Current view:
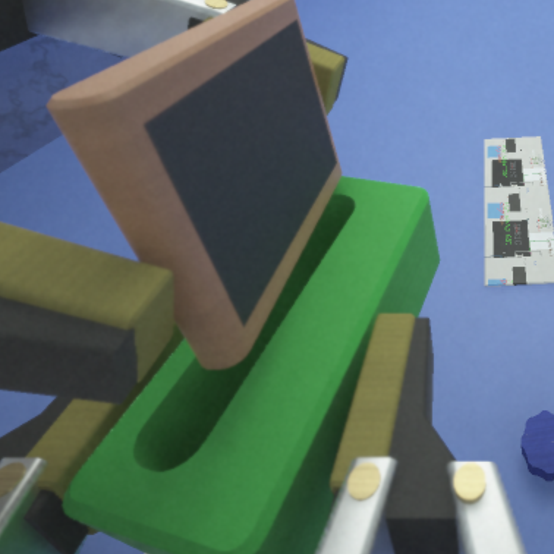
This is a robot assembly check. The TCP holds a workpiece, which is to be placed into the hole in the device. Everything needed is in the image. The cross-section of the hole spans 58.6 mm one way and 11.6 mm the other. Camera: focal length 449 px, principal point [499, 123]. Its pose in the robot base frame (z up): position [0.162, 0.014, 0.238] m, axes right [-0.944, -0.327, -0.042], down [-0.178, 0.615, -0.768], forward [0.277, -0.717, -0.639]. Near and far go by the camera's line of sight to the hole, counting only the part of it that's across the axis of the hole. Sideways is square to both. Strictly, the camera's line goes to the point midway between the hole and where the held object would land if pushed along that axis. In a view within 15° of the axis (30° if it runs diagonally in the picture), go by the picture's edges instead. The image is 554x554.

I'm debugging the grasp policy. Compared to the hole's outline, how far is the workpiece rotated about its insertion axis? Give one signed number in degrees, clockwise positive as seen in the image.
-14°
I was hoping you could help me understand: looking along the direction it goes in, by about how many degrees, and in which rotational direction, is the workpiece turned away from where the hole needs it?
14° counterclockwise
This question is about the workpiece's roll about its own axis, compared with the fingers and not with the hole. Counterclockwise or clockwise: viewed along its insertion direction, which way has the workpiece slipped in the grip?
It has slipped counterclockwise in the grip.
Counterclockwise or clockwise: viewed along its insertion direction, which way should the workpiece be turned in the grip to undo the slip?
It should be turned clockwise in the grip.
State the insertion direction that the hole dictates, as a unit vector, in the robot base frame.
[-0.01, 0.06, -1.00]
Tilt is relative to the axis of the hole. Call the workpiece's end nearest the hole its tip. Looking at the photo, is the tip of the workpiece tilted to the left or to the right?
To the left.
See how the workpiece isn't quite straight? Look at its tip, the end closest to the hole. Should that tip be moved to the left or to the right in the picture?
Right
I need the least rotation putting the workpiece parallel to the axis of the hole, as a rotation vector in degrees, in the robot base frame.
[-7, -4, 0]
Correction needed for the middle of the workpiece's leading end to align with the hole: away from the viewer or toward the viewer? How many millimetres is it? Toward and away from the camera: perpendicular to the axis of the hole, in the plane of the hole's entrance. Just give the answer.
Toward, 4 mm
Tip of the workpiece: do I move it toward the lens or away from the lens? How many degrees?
Away from the lens, 7°
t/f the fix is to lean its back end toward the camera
true
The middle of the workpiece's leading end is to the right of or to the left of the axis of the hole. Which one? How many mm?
Right, 7 mm
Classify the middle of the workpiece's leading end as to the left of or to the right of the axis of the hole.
Right
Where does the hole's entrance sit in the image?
[269, 297]
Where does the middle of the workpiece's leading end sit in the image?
[289, 246]
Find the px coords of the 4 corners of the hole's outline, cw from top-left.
[320, 191], [362, 198], [181, 478], [117, 458]
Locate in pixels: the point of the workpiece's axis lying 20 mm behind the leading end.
[259, 165]
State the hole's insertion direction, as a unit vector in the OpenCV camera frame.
[0.03, 0.81, 0.59]
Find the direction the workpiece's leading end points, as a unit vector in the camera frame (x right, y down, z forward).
[0.06, 0.88, 0.47]
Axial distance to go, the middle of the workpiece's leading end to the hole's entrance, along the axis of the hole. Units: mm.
6 mm
